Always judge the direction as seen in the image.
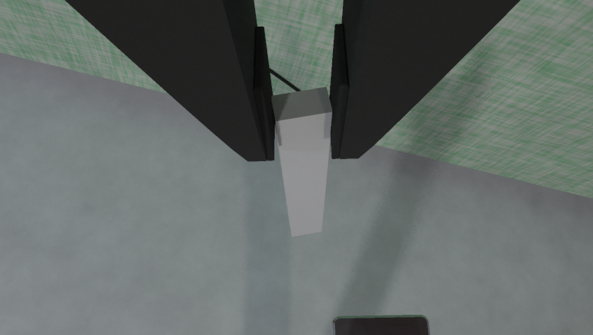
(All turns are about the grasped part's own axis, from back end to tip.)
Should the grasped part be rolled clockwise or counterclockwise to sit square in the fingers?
clockwise
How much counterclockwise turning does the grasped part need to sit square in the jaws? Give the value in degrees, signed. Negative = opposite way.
-9
